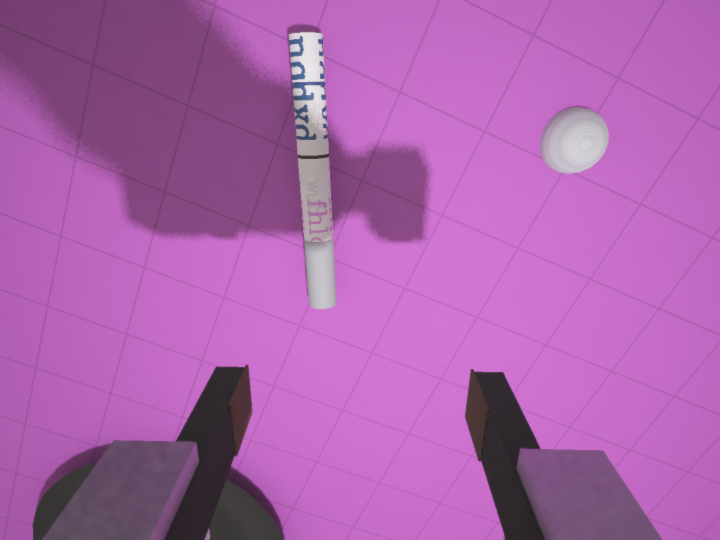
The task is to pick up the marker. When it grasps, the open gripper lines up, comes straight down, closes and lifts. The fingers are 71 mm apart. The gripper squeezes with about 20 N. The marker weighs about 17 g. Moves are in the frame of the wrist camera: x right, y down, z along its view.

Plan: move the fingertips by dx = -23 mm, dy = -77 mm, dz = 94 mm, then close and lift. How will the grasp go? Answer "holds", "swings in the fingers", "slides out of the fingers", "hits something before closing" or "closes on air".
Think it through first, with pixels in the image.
Open fingertips: [251, 198] and [383, 201]
Their height above the table: 7 mm
Way in: clear.
The fingers overlap it by 9 mm from their tips.
Width at the pads: 16 mm
Once gripped, the pads press on it head-on.
Weight: about 17 g
Center of mass: [315, 183], 9 mm horizontally from the middle of where it's gripped
The pads can hold that.
Answer: holds
